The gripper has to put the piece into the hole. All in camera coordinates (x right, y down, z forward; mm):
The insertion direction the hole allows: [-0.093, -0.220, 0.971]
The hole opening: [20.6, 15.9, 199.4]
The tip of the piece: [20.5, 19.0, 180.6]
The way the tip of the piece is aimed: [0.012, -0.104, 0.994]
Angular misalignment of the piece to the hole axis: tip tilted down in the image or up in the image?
down

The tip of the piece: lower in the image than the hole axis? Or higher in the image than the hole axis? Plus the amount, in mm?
1.1 mm higher

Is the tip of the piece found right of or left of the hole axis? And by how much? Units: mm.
1.9 mm left

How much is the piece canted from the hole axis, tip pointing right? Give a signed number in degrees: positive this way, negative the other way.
6
